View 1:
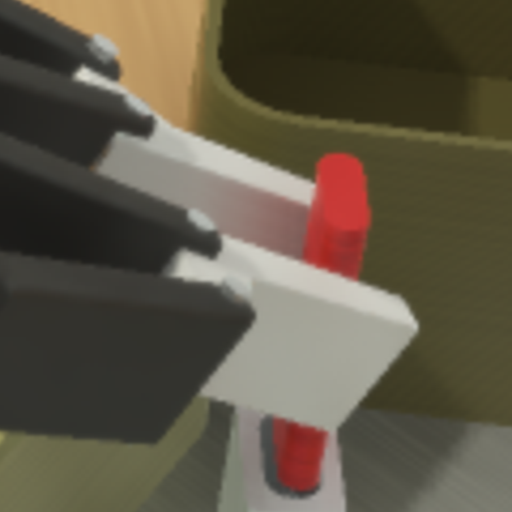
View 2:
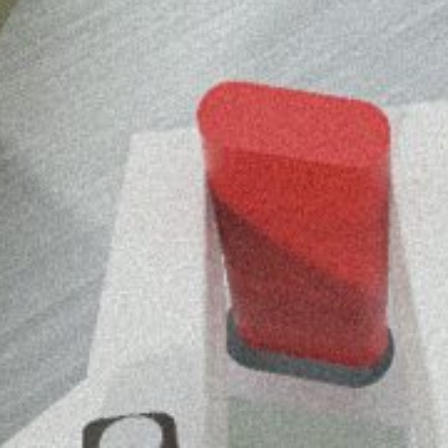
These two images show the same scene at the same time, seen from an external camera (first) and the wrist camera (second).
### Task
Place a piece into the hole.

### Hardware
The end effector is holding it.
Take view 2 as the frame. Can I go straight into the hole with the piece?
Yes. It's lined up and straight, so push it straight in.
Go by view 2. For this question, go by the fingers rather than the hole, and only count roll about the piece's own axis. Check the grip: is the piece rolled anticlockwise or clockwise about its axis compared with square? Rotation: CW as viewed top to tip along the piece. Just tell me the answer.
Clockwise
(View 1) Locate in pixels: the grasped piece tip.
(295, 450)
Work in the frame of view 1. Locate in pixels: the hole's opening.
(290, 454)
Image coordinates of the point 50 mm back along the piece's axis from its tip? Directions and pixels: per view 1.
(341, 203)
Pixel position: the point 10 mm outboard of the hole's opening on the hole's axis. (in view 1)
(299, 407)
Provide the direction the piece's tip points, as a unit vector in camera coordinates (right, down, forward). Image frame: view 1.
[-0.02, 0.71, 0.70]
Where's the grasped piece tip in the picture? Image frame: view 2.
(310, 329)
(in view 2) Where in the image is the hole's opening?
(307, 338)
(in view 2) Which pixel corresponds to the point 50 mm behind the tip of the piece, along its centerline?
(294, 134)
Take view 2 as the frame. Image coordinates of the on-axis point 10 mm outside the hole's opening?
(304, 306)
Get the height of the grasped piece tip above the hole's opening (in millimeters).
1 mm
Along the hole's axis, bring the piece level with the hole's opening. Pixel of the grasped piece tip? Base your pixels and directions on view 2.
(311, 333)
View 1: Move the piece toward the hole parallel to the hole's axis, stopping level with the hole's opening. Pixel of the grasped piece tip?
(294, 455)
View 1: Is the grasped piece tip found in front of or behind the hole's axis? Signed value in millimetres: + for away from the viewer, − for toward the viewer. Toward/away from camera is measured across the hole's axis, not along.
0
